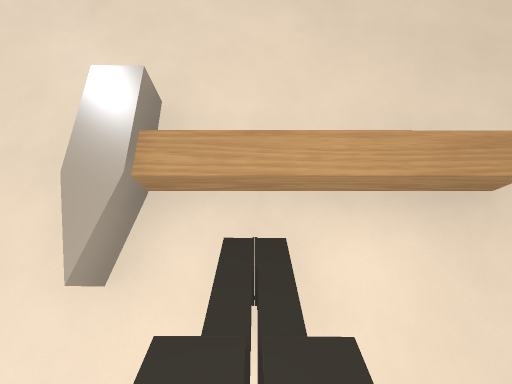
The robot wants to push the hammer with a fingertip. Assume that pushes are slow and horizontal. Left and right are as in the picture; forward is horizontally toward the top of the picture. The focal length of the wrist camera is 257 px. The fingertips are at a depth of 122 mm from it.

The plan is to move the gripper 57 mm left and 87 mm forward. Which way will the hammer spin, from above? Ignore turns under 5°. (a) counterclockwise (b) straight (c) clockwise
a

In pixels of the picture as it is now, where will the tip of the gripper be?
(157, 104)

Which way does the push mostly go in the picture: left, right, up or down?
up

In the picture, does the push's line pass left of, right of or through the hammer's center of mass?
Right of it
